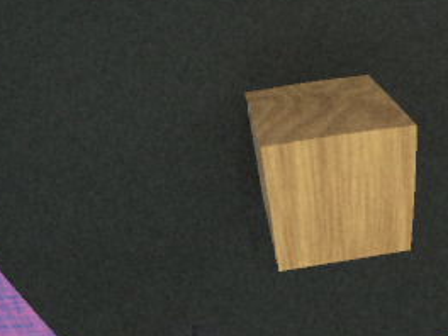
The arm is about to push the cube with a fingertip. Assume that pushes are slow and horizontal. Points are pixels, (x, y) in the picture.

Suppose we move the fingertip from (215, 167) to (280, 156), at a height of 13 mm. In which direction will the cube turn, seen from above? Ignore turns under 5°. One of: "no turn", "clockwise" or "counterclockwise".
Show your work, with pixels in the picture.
In the picture, it goes mostly right.
The center of mass is at (327, 166). Projected to the push's height, it's at (319, 150).
The push's line passes through the center of mass.
Pushing right, through the center of mass, slides it with almost no turn.
Answer: no turn
